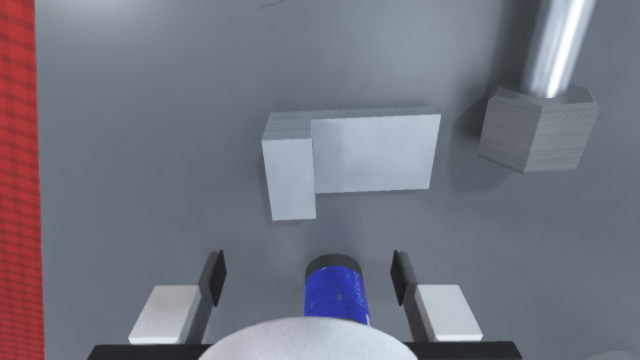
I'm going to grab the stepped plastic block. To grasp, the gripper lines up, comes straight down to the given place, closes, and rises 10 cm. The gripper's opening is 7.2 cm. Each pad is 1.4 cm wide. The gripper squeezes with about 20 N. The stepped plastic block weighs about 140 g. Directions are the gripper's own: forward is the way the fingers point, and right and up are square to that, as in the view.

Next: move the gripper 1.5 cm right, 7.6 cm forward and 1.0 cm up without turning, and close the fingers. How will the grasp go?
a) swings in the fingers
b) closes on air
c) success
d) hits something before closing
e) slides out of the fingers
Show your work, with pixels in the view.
Open fingertips: [276, 159] and [392, 160]
Their height above the table: 3.4 cm
Way in: a finger hits the stepped plastic block at [274, 178].
Answer: d

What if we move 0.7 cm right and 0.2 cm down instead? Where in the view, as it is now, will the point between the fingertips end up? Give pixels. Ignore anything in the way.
[325, 264]

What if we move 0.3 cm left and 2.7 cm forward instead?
[304, 222]

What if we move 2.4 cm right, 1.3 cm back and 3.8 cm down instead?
[360, 342]

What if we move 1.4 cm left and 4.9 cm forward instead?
[284, 197]
